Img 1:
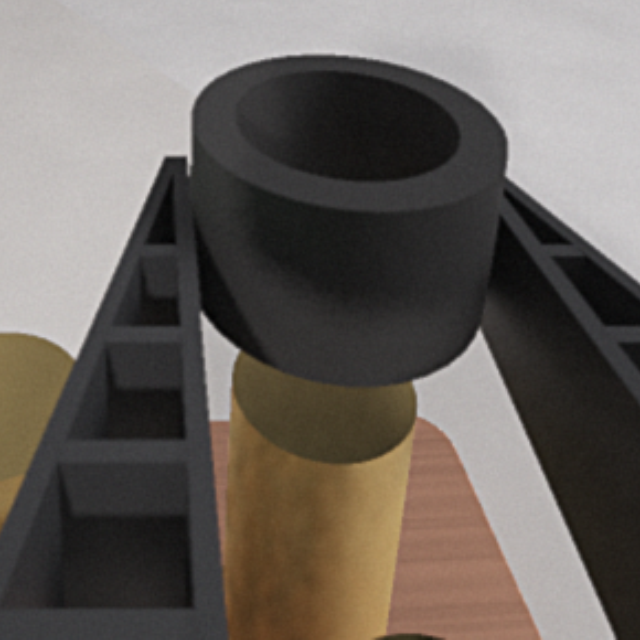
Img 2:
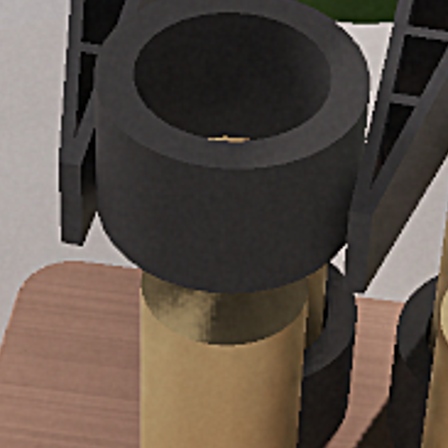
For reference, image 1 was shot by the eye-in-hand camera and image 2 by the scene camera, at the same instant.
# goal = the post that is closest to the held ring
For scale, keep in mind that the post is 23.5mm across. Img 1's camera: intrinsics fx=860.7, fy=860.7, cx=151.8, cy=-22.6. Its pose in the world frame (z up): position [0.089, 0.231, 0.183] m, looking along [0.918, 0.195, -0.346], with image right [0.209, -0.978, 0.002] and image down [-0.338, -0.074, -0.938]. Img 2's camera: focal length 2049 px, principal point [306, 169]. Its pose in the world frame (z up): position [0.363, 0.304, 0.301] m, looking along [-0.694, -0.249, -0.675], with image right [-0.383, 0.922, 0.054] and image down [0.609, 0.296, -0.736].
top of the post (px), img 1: [322, 385]
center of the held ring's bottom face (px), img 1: [331, 276]
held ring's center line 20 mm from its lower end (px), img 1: [343, 134]
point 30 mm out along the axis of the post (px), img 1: [341, 186]
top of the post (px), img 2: [225, 283]
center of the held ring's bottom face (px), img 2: [227, 200]
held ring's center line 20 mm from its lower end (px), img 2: [232, 85]
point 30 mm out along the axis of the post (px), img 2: [231, 121]
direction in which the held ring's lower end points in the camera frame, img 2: [-0.06, 0.73, 0.68]
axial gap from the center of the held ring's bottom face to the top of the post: 1.65 cm
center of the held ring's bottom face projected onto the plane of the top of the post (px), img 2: [224, 286]
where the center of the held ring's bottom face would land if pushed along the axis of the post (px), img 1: [321, 380]
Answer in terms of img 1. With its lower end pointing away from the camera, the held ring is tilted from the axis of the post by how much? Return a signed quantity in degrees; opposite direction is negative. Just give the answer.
0
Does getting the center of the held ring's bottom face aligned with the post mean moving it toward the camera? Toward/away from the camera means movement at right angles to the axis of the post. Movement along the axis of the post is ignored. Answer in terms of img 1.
yes
